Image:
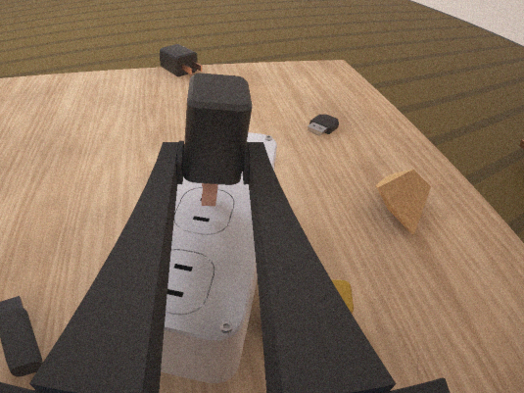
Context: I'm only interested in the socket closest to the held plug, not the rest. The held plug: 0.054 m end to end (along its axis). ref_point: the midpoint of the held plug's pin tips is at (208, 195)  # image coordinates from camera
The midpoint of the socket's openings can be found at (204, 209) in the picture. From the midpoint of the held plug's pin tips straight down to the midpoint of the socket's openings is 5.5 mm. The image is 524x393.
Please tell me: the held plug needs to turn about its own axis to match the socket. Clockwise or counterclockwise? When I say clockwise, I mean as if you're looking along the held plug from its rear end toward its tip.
Clockwise
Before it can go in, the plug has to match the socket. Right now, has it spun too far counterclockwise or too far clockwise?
counterclockwise
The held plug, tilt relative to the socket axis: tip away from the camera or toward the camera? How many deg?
Away, 1 degree
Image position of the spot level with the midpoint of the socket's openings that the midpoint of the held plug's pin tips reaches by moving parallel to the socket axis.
(208, 204)
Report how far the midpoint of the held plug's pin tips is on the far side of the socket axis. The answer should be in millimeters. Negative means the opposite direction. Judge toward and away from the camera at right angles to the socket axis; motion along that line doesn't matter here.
3
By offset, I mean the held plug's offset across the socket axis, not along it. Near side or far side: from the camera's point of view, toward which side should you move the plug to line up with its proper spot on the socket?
Near side
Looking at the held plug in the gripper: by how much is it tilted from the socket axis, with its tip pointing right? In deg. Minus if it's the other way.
-5
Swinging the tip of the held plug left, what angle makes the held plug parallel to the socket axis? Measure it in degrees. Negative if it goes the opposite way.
-5
